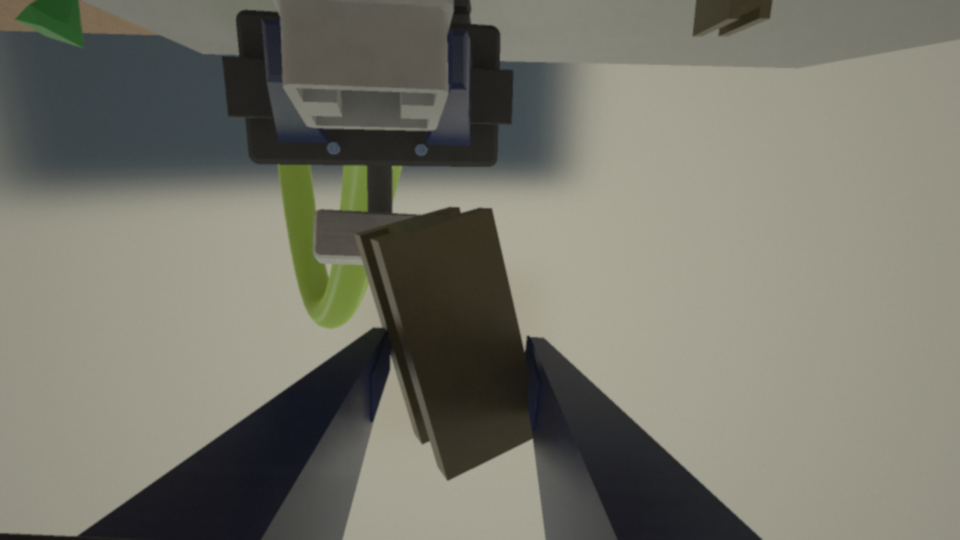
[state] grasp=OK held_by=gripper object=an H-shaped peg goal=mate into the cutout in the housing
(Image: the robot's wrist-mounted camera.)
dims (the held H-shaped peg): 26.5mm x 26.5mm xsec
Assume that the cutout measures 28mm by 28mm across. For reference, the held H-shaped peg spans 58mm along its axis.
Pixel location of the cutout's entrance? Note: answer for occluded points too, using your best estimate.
[370, 111]

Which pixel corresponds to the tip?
[418, 221]

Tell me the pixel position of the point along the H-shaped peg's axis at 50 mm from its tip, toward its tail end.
[468, 407]

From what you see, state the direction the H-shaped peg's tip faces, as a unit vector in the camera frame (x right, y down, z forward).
[-0.23, -0.94, -0.25]

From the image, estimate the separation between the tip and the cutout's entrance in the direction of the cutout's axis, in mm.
25.5 mm

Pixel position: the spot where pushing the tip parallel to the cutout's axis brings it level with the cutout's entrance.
[415, 112]

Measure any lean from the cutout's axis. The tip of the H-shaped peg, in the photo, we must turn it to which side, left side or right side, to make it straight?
right

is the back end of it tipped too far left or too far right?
right

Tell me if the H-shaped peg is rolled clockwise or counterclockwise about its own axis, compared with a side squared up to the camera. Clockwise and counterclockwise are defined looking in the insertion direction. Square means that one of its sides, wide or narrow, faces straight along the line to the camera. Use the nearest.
Clockwise

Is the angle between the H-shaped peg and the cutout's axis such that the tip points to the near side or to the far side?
Near side

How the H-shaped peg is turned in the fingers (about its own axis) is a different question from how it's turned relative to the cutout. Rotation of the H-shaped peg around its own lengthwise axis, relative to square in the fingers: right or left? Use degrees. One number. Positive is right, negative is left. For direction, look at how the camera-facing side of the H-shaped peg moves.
23.9

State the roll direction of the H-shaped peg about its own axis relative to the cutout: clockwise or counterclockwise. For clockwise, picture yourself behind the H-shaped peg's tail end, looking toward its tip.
Clockwise
